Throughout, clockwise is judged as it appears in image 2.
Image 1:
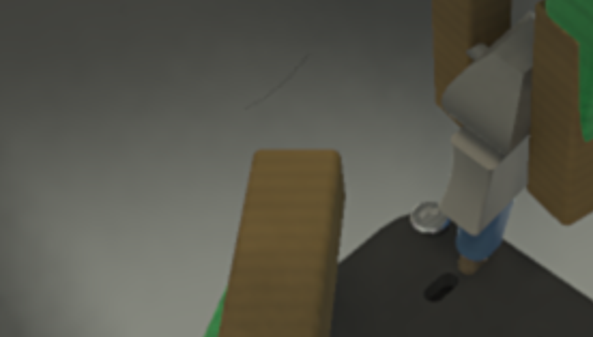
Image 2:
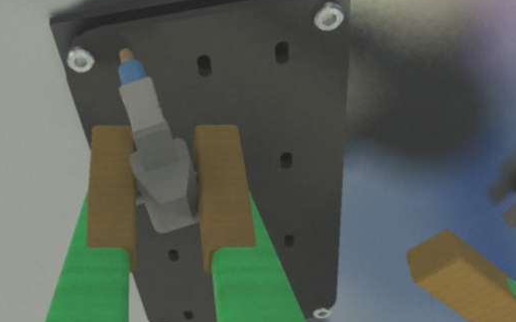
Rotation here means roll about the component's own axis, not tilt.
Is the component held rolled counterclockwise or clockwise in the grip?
counterclockwise
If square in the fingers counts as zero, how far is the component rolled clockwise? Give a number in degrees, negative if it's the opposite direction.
-15
